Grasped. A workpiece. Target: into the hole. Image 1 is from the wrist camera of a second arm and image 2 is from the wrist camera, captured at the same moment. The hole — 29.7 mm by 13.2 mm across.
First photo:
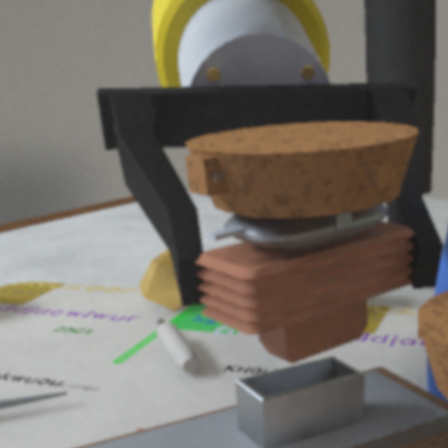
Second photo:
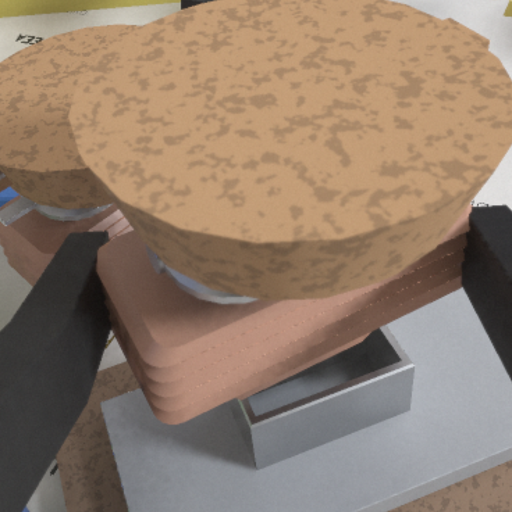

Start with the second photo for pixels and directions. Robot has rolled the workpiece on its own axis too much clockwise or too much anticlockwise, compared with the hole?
anticlockwise
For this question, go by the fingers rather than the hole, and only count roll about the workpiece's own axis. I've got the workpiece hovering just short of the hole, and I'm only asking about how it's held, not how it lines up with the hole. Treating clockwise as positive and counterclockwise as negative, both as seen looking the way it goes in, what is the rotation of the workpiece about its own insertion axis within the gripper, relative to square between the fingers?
-28°
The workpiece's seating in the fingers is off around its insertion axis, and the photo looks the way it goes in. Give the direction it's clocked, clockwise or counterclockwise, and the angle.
counterclockwise, 28°
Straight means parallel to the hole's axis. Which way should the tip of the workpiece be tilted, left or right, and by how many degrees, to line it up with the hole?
Right, 2 degrees
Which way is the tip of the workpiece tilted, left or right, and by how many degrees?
Left, 2 degrees
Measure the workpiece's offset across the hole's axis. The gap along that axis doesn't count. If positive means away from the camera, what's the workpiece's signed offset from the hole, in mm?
-3 mm
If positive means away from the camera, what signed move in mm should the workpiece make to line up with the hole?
+3 mm
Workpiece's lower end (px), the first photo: (315, 345)
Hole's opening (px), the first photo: (300, 376)
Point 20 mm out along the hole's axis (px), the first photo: (298, 308)
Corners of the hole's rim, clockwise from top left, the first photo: (243, 380), (331, 358), (356, 372), (265, 396)
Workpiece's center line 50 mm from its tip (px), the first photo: (303, 163)
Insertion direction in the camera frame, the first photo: [0.01, 0.91, 0.41]
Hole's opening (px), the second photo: (314, 360)
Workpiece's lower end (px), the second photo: (287, 347)
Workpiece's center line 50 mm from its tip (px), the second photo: (285, 127)
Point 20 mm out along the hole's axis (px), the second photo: (311, 292)
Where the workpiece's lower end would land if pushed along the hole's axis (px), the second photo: (289, 372)
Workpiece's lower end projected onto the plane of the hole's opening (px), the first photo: (315, 371)
